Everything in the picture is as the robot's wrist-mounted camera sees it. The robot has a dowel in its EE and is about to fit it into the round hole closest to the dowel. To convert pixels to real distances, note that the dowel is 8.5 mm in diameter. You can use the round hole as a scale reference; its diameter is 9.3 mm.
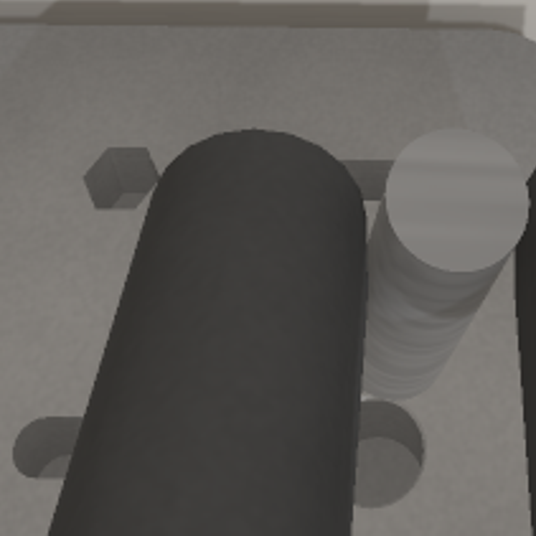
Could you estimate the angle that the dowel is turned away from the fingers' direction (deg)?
58 deg
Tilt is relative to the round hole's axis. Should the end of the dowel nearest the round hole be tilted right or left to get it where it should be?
right
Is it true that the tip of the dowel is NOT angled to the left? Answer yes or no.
no
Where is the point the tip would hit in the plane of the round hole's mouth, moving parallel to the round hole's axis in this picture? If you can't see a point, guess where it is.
[400, 462]
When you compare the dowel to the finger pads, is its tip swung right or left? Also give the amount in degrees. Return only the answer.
Left, 8 deg
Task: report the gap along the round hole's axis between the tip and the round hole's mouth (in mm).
27.0 mm
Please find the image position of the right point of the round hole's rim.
[423, 444]
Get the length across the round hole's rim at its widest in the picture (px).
107 px
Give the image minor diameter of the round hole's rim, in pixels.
99 px
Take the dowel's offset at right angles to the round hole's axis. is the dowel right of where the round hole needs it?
yes
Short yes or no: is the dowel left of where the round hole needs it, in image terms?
No
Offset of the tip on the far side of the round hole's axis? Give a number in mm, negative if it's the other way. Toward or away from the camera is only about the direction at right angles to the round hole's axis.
-1.3
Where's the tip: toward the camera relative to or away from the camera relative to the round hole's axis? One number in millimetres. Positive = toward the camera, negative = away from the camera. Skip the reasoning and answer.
1.3
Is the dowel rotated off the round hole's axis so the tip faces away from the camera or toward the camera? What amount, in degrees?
Away, 9 deg
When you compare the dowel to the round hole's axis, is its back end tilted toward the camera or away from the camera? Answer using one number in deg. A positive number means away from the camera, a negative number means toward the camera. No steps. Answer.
-9
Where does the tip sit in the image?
[394, 341]
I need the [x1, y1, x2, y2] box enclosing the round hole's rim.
[323, 398, 423, 504]
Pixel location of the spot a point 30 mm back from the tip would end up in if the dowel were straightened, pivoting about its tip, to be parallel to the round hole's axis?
[384, 142]
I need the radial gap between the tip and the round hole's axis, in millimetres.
2.7 mm
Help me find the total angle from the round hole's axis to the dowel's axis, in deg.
11 deg
